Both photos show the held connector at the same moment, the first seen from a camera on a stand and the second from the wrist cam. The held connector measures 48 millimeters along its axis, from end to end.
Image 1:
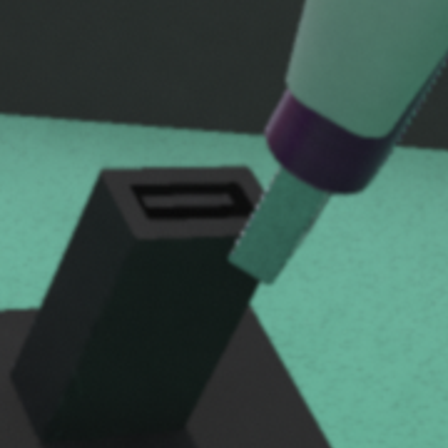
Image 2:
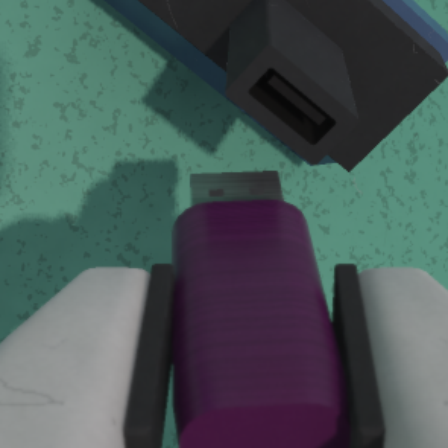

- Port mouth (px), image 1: [194, 201]
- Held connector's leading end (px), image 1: [269, 245]
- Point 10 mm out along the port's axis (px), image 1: [233, 122]
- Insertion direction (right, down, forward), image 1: [-0.36, 0.73, 0.58]
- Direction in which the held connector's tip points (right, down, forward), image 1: [-0.41, 0.75, 0.52]
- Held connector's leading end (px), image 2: [234, 185]
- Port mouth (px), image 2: [292, 107]
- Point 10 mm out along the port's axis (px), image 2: [295, 138]
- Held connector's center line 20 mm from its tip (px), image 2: [244, 268]
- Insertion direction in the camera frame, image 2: [0.00, -0.50, 0.87]
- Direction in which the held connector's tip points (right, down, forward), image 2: [-0.08, -0.52, 0.85]
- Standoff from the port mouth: 6.0 mm
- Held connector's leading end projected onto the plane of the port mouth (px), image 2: [234, 166]
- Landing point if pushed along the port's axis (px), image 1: [245, 292]

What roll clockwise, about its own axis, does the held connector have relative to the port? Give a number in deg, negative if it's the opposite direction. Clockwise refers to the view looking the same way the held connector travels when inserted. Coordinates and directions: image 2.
-41

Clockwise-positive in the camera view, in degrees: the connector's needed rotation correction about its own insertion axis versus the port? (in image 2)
41°

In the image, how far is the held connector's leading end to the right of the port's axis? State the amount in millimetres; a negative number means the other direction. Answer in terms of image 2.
-8.2

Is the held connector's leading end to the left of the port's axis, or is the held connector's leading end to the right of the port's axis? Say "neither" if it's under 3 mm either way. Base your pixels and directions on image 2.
Left

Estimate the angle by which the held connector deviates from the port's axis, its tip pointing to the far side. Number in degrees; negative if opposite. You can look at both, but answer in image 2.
-2

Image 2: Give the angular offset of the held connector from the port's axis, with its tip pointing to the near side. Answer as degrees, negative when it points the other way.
2

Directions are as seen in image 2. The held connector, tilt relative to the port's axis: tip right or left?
Left

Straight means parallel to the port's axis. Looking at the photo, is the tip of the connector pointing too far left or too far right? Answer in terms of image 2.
It's pointing too far left.

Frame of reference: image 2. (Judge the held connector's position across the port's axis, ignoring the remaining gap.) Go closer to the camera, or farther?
Closer.
